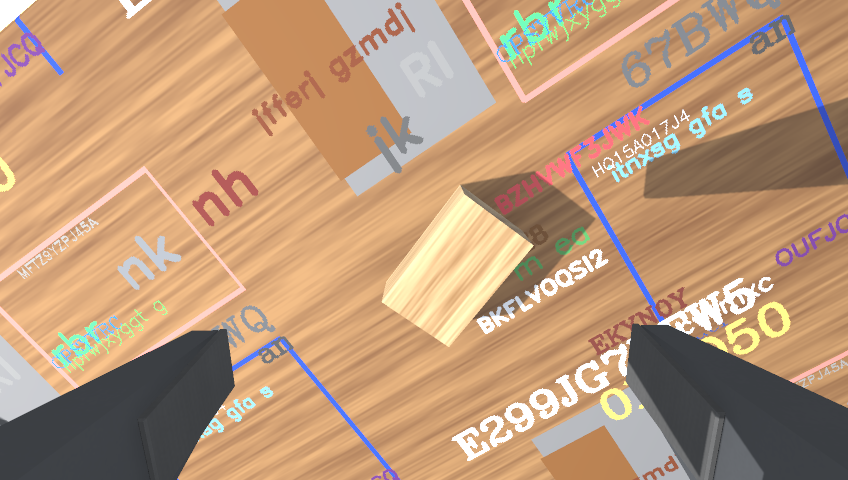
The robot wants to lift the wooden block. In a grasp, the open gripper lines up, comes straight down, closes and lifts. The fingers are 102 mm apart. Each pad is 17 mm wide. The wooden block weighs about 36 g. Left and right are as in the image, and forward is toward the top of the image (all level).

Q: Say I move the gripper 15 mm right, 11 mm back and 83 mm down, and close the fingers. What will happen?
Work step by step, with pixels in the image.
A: Open fingertips: [344, 283] and [580, 280]
Their height above the table: 32 mm
Way in: clear.
Between the pads: nothing. They close 6 mm short of it.
Answer: The fingers miss it, and close on air.

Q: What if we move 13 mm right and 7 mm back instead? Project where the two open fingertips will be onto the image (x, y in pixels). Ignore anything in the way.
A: [283, 382] and [674, 378]

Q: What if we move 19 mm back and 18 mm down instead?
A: [261, 382] and [596, 378]

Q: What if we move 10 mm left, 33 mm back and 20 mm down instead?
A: [236, 418] and [559, 414]

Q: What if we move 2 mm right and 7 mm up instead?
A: [230, 371] and [649, 366]
